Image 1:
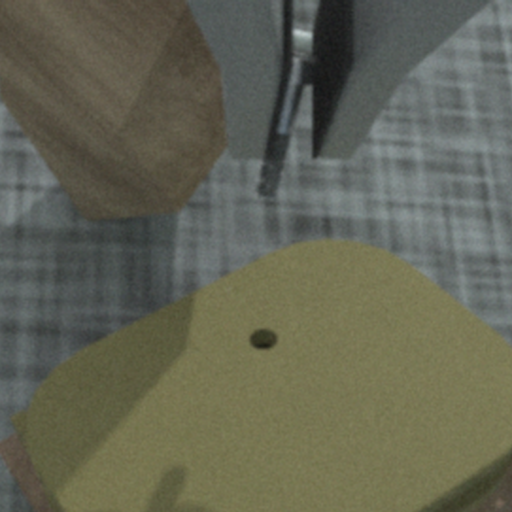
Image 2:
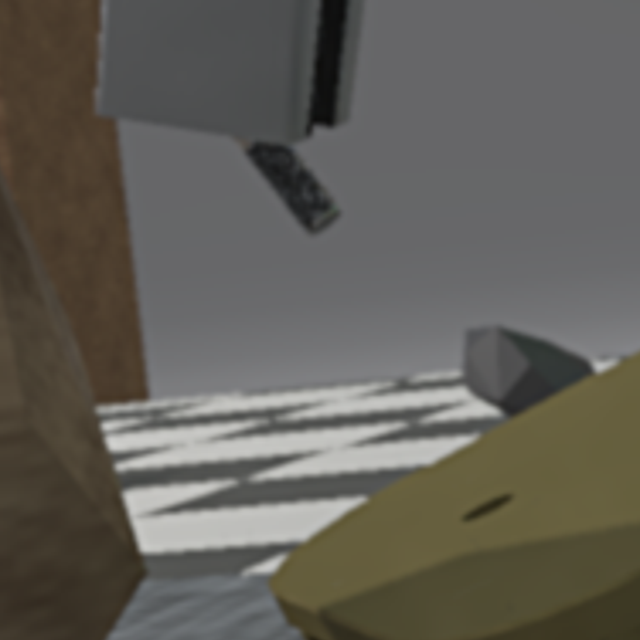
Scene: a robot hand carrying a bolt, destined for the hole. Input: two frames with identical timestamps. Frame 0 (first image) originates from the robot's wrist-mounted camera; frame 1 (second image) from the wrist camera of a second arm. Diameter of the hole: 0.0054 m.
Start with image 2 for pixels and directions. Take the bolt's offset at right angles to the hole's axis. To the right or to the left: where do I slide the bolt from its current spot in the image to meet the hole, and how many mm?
To the right, 1.7 mm

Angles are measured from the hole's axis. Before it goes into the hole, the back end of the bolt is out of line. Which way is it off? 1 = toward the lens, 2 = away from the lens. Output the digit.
2

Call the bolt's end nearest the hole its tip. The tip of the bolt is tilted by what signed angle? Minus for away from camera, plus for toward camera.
+19°

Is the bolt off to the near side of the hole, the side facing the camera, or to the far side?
far

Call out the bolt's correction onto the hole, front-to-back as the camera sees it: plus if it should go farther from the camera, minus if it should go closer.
-0.6 mm

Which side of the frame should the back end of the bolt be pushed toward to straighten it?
Right

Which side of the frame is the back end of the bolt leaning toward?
Left
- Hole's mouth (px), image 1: [263, 339]
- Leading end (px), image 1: [265, 194]
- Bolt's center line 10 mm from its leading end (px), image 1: [281, 126]
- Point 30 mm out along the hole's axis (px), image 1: [265, 201]
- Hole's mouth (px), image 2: [488, 507]
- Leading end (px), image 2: [325, 223]
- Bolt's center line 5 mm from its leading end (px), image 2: [292, 181]
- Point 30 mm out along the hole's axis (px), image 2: [341, 212]
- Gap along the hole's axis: 29.8 mm
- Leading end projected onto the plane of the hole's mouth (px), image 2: [470, 514]
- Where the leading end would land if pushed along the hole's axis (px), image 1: [262, 332]

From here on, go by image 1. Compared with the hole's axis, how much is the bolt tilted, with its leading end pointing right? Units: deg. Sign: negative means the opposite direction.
-12
